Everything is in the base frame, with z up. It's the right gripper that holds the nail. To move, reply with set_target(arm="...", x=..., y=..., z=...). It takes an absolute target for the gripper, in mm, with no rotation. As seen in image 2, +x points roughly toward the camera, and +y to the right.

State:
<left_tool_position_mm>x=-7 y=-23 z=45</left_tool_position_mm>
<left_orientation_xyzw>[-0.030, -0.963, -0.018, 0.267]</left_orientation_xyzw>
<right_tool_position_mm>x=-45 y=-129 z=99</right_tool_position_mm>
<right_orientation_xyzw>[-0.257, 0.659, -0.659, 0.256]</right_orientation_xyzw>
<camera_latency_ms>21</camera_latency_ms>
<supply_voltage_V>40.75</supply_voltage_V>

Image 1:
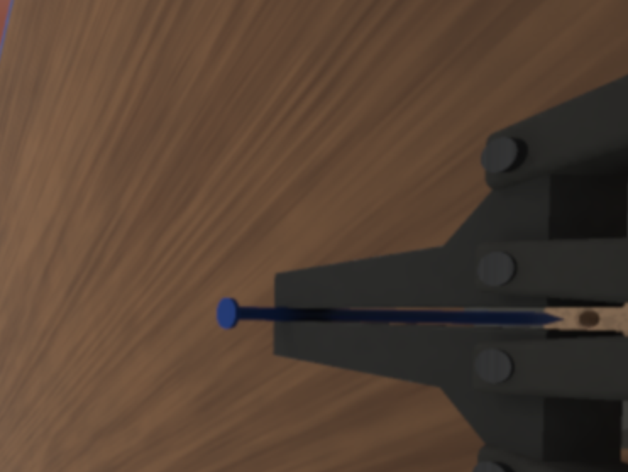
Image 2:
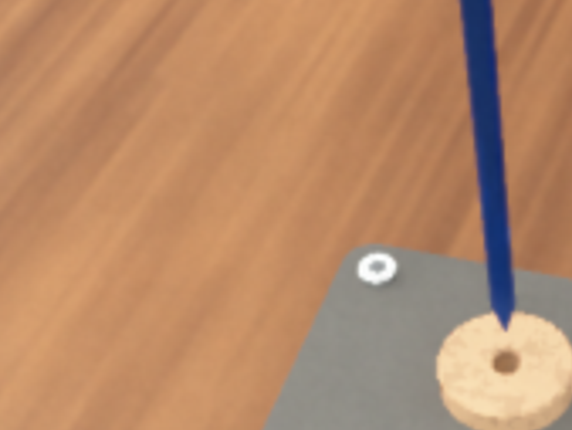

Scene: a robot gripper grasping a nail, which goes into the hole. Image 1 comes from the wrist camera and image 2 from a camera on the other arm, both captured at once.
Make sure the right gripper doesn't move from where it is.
set_target(arm="right", x=-45, y=-129, z=99)
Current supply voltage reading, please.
40.75 V
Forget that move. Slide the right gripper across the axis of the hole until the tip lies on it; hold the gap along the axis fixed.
set_target(arm="right", x=-45, y=-129, z=99)
